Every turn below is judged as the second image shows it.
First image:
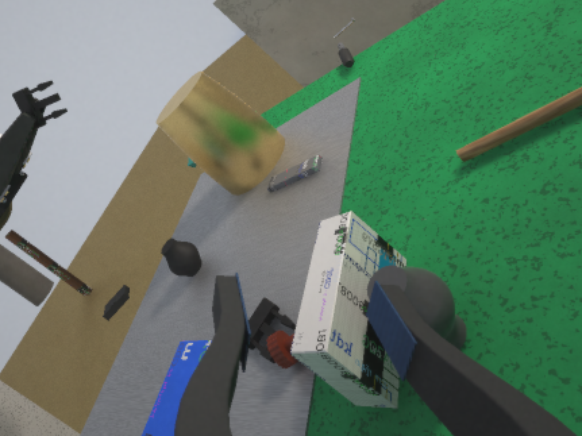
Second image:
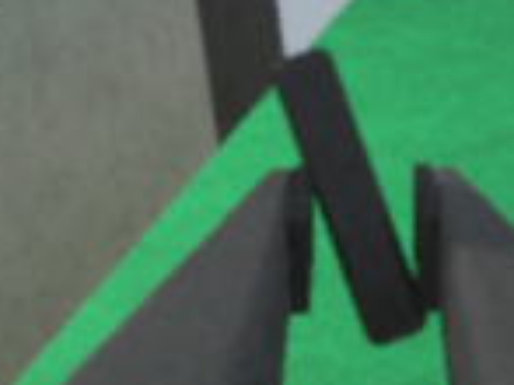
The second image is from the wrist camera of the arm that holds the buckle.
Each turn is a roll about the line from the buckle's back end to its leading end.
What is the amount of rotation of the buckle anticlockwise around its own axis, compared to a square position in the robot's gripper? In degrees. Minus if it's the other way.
19.5
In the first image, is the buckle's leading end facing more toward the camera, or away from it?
Toward
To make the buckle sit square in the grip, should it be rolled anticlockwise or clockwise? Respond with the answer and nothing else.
Clockwise
